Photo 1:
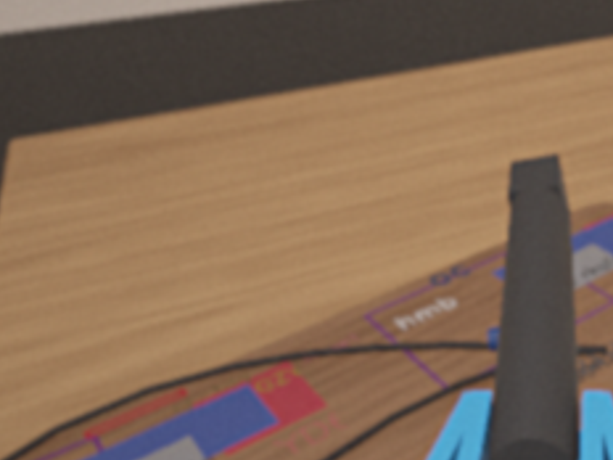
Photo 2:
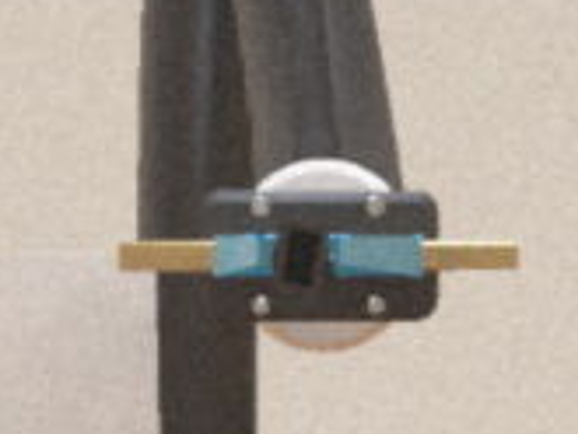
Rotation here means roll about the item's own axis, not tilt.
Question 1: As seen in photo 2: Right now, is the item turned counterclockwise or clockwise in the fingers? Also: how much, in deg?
clockwise, 9.1 deg
